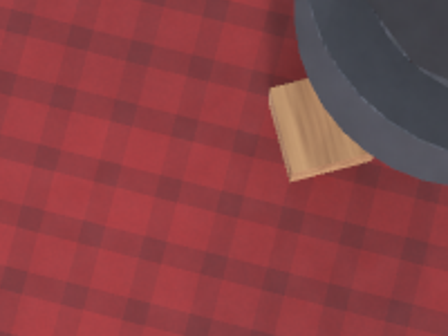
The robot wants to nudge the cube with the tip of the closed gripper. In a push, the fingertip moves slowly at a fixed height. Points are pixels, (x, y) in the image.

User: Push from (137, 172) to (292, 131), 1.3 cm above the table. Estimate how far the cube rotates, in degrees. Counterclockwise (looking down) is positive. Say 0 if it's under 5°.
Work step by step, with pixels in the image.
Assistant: In the image, it goes mostly right.
The center of mass is at (321, 125).
The push's line passes through the center of mass.
Pushing right, through the center of mass, slides it with almost no turn.
Answer: 0
